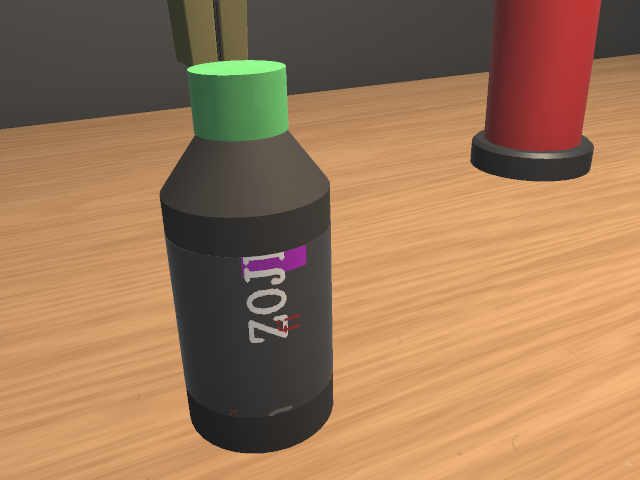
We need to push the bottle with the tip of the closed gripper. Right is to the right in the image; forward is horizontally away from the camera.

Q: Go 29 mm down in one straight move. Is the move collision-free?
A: Yes
